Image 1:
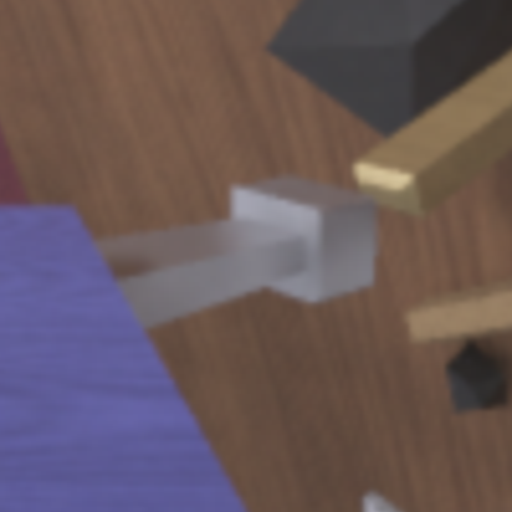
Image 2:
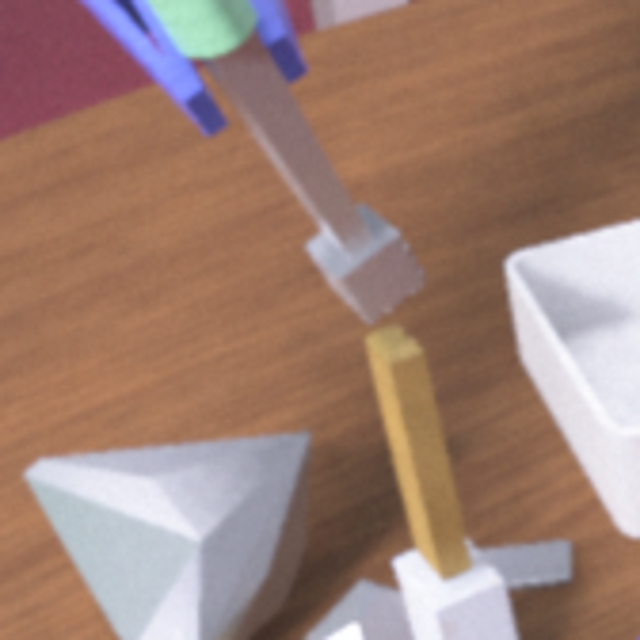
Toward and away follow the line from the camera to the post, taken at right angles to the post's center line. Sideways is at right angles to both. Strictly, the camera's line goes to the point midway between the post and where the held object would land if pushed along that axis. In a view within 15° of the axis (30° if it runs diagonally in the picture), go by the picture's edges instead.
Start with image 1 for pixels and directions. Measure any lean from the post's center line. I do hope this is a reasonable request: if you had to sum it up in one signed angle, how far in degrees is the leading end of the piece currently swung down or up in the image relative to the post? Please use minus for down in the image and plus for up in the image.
-15°
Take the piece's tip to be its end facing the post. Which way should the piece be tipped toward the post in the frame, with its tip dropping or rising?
rising
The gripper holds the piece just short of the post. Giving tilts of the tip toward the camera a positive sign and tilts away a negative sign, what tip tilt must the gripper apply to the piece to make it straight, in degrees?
+11°
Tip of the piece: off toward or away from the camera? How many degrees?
Away, 11°
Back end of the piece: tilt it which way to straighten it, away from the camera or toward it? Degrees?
Away from the camera, 11°
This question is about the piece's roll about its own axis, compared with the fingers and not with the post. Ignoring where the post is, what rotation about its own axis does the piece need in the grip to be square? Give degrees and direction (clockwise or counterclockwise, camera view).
8° clockwise
